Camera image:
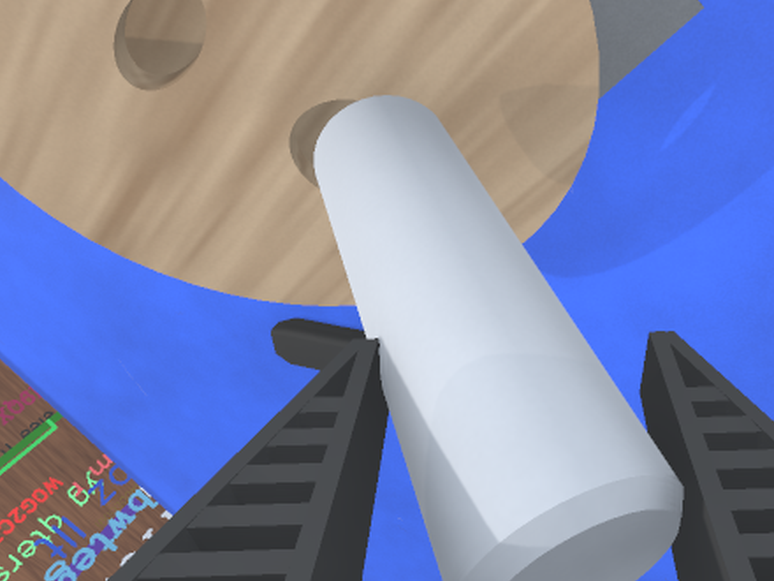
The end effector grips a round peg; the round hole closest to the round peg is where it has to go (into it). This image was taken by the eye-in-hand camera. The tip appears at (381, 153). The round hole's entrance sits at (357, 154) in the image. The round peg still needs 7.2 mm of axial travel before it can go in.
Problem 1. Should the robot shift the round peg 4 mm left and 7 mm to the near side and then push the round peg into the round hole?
No. That move goes the wrong way. Swing the round peg's tail end 17° left and 13° to the far side, pivoting on its tip. Shift the round peg 4 mm left and 7 mm to the far side. Then push it straight in.
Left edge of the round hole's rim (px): (289, 140)
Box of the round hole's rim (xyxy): [289, 99, 422, 202]
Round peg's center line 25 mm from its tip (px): (420, 233)
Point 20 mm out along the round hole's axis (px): (343, 228)
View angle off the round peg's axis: 32°
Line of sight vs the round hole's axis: 40°
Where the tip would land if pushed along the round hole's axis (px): (385, 129)
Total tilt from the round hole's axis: 21°
